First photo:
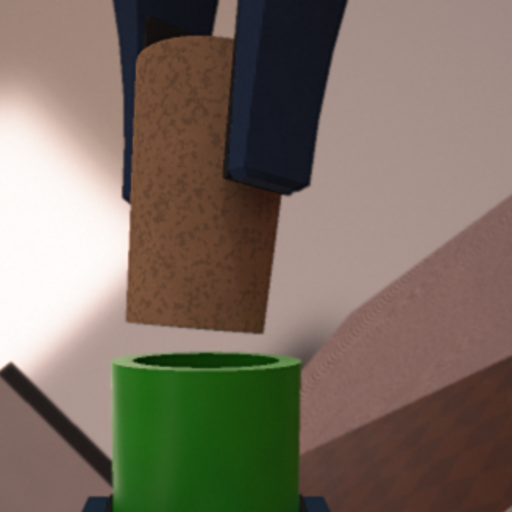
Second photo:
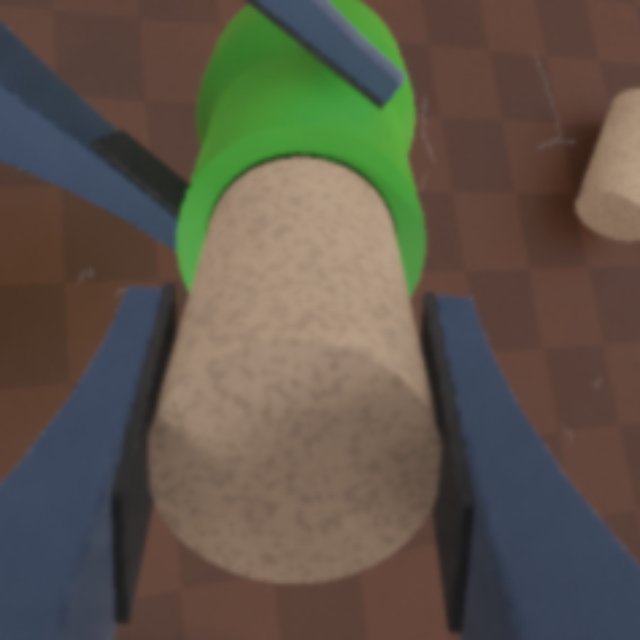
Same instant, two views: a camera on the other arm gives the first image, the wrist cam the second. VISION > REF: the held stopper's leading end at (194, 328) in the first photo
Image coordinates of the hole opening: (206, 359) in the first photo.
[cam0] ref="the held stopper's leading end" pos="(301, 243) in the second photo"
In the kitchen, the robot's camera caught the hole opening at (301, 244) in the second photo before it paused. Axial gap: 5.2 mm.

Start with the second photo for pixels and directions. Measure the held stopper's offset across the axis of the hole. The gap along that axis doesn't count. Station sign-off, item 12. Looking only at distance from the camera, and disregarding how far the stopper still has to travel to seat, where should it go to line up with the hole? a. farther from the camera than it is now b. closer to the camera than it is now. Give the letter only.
a
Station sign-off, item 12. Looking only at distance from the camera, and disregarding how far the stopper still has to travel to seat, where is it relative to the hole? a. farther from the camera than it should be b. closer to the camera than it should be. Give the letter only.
b
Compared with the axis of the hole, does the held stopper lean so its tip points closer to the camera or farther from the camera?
Closer
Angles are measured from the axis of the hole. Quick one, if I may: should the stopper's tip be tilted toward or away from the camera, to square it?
Away
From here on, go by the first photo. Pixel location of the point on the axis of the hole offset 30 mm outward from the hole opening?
(206, 169)
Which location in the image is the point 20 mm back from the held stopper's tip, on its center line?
(205, 201)
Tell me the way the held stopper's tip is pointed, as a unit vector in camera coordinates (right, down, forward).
[-0.09, 0.99, 0.06]
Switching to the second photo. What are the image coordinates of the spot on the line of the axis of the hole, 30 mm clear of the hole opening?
(297, 362)
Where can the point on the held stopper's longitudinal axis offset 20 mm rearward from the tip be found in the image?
(298, 337)
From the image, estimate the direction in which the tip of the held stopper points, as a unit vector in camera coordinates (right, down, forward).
[0.00, -0.34, 0.94]
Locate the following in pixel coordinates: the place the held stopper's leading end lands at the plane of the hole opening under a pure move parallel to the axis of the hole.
(301, 227)
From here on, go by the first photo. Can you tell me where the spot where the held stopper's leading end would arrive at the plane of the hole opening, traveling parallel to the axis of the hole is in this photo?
(194, 360)
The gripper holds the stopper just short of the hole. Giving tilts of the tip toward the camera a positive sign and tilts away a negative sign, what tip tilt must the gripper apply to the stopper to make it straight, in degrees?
-4°
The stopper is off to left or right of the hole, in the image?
Left
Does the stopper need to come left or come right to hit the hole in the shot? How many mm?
Right, 2 mm
